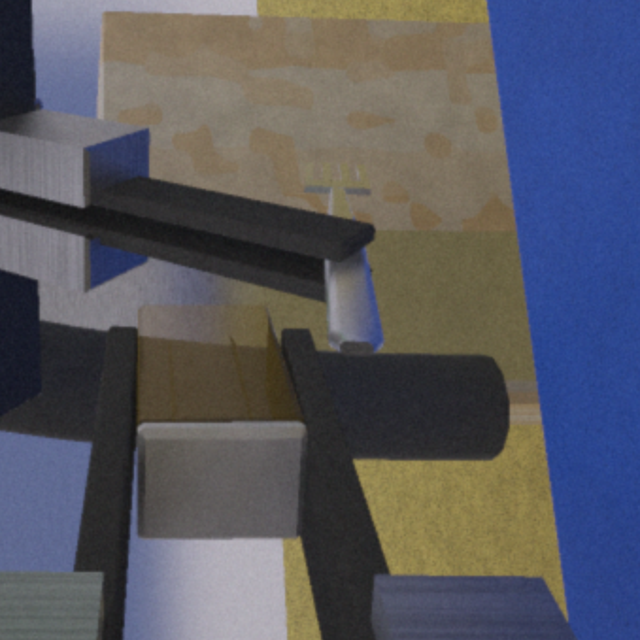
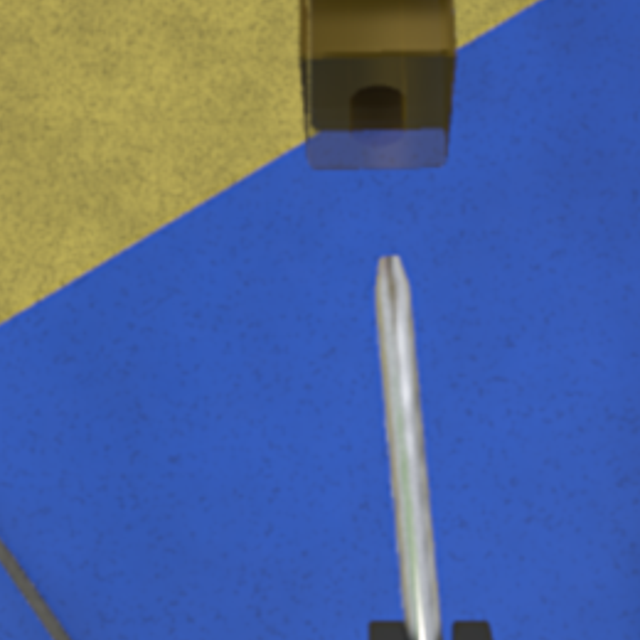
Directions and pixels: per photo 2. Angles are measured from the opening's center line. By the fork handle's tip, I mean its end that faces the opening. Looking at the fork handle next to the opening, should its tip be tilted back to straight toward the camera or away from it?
Its tip should be tilted back away from the camera.

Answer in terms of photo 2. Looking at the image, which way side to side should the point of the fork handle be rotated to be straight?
Right

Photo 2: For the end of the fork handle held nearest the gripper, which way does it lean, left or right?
right

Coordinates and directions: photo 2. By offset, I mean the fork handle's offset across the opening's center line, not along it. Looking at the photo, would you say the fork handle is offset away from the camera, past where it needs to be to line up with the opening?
Yes

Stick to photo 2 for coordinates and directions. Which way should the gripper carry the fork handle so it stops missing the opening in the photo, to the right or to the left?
It should carry it to the left.

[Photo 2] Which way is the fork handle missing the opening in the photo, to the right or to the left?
It's missing it to the right.

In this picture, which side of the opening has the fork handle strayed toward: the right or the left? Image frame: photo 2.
It has strayed toward the right.
